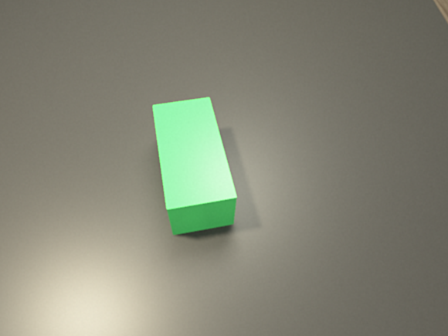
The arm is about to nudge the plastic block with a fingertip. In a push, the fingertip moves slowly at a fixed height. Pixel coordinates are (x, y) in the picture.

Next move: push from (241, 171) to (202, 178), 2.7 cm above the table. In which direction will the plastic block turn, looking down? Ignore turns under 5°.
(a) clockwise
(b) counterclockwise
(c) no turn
a
